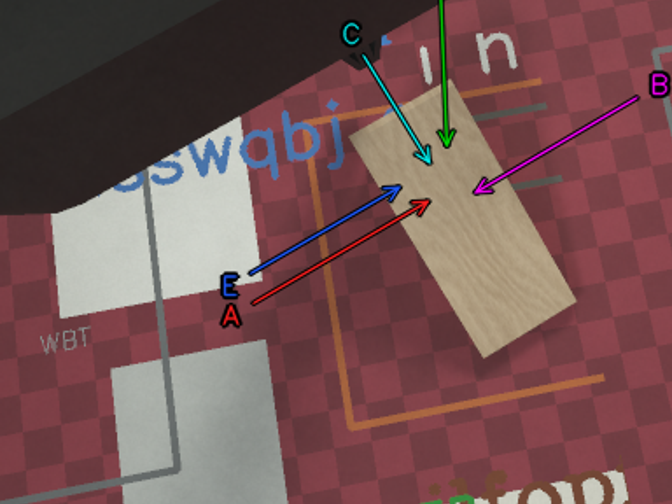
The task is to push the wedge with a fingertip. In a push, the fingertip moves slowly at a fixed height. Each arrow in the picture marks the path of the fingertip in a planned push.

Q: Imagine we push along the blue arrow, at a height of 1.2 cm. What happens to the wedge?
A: It slides, and turns clockwise by about 10° (seen from above).
